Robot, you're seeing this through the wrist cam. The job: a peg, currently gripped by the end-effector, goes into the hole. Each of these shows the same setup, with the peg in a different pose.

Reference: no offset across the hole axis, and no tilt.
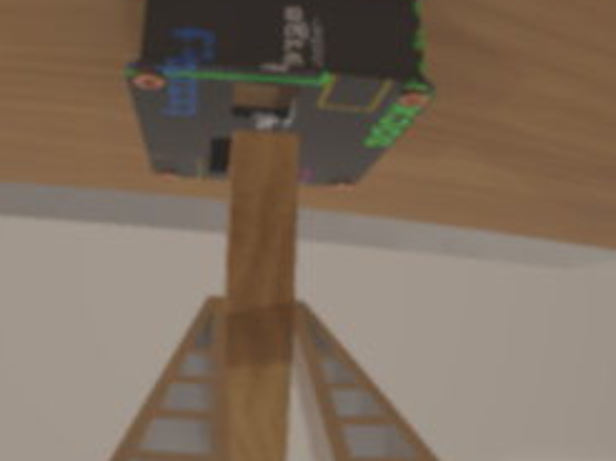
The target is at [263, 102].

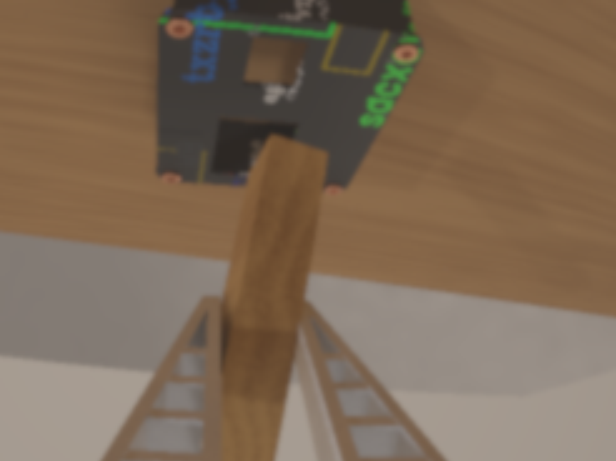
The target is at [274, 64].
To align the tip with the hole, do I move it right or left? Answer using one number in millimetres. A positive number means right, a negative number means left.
-2
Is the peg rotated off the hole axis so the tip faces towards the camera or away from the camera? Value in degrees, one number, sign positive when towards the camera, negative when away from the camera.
-2

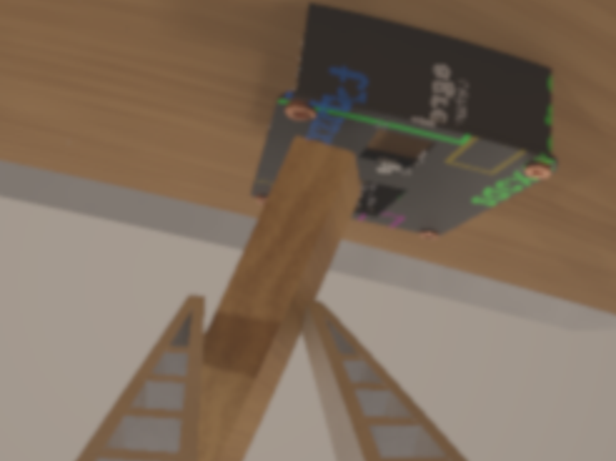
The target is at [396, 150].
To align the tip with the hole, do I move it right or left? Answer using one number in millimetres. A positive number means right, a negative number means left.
16
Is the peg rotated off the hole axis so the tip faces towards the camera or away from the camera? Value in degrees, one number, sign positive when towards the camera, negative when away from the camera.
-5

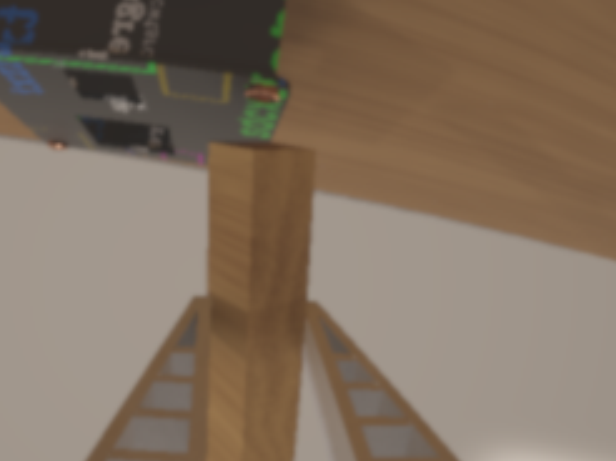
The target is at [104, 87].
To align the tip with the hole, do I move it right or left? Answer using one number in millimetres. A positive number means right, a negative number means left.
-35
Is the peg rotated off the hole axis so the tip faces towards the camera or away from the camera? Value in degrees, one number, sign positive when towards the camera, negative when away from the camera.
17

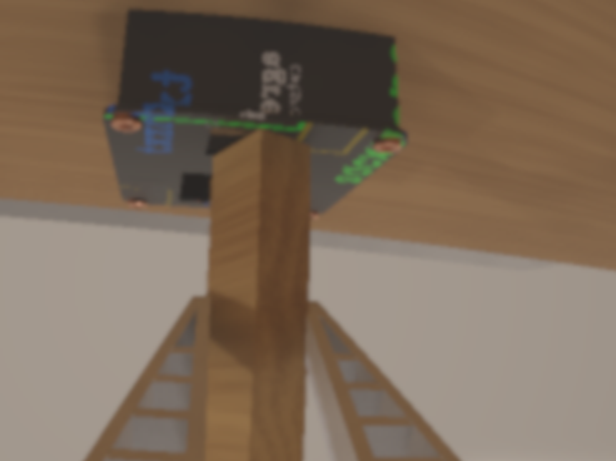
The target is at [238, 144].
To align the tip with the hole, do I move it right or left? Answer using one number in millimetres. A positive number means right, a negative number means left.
-6
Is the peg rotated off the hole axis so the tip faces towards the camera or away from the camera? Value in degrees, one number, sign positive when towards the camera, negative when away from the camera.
-6
